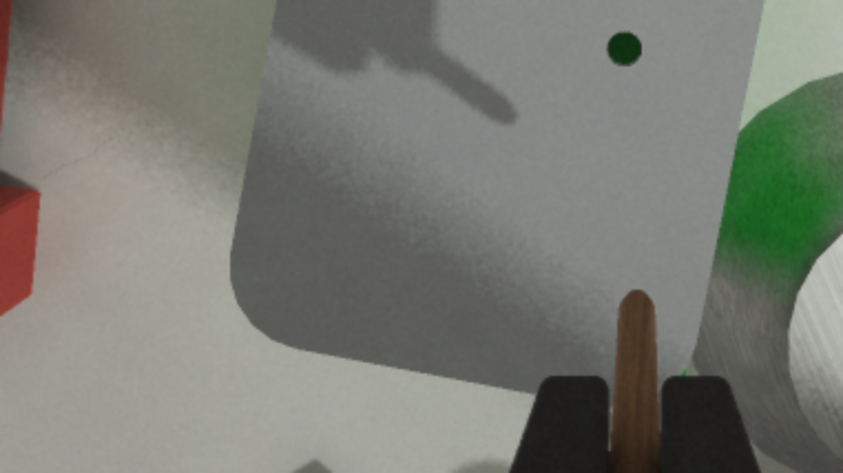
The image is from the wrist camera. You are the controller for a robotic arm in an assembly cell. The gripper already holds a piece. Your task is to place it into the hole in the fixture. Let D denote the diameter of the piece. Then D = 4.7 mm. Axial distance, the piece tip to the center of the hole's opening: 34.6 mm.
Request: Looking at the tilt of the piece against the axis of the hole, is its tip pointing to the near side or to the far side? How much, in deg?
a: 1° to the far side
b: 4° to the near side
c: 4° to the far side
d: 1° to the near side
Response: c
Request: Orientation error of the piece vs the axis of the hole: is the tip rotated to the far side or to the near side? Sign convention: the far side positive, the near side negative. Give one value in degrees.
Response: 4
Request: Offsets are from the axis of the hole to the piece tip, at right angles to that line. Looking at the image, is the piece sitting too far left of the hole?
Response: No
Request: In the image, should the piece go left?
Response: Yes
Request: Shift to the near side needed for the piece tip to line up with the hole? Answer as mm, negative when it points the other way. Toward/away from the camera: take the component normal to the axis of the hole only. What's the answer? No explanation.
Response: 25.1
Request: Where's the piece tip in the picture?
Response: (636, 301)
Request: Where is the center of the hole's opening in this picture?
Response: (624, 49)
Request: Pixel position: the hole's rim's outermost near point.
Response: (624, 31)
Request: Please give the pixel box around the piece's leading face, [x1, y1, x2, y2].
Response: [624, 289, 649, 313]
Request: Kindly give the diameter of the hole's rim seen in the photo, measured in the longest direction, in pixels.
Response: 35 px
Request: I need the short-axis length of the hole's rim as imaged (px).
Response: 35 px
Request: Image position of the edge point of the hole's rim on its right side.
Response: (642, 49)
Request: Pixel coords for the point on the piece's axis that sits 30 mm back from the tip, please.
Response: (635, 447)
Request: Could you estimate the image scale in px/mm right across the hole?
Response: 5.9
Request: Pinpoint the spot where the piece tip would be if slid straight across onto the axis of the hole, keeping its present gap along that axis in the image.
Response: (620, 108)
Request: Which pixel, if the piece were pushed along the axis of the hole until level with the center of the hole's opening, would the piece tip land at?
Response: (636, 195)
